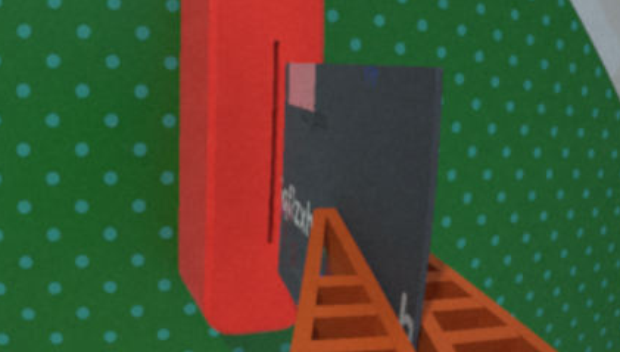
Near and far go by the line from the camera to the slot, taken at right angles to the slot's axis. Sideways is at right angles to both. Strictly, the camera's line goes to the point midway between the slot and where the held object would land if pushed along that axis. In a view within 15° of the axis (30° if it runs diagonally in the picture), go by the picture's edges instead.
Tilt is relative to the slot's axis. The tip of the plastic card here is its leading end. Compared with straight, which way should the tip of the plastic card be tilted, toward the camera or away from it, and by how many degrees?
Toward the camera, 8.9°

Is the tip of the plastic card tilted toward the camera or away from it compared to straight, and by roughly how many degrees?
Away from the camera, 8.9°

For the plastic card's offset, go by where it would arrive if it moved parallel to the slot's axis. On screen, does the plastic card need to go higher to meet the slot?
Yes
